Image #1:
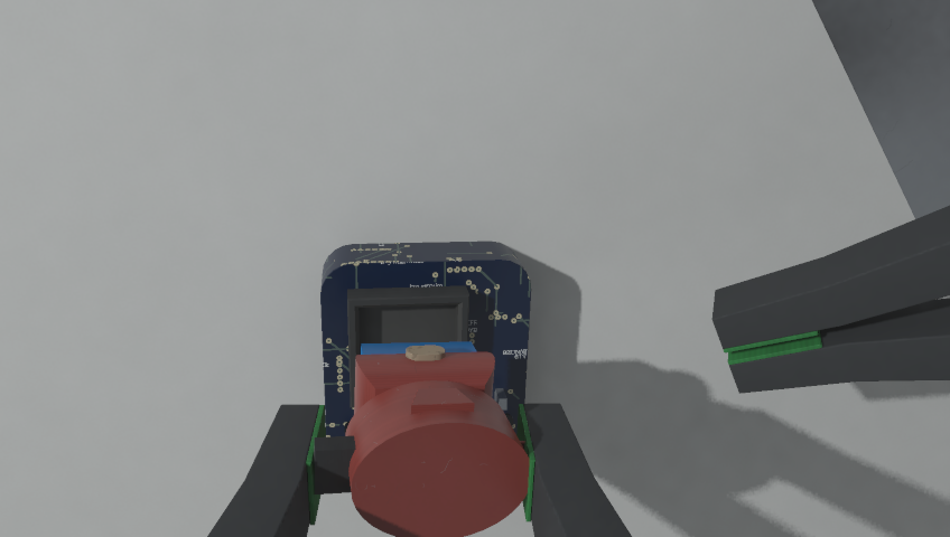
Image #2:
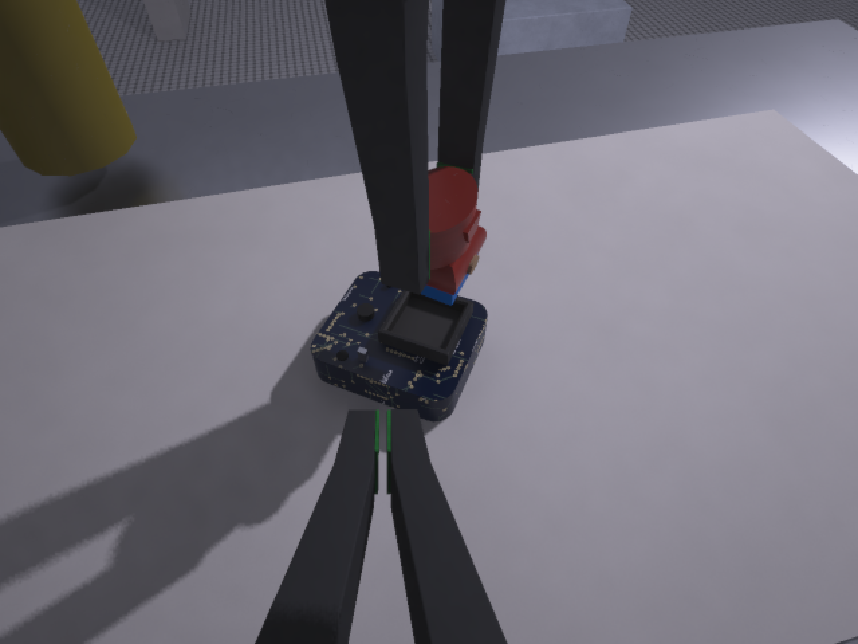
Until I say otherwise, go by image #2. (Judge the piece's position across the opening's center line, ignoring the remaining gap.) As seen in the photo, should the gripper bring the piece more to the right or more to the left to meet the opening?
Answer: It should bring it more to the left.
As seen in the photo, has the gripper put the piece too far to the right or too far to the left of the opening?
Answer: It has put it too far to the right.
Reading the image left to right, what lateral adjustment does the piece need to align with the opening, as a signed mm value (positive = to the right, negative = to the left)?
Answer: -3 mm
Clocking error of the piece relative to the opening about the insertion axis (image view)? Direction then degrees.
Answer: CW 3 deg
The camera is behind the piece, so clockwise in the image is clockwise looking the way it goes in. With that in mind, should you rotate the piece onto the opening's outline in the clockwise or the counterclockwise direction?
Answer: Rotate it in the counterclockwise direction.
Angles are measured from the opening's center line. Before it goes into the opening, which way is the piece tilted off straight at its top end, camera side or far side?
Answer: Camera side
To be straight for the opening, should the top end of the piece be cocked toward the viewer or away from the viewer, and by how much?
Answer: Away from the viewer, 4°
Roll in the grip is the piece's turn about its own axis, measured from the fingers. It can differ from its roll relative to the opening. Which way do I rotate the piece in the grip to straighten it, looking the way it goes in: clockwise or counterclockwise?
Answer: counterclockwise
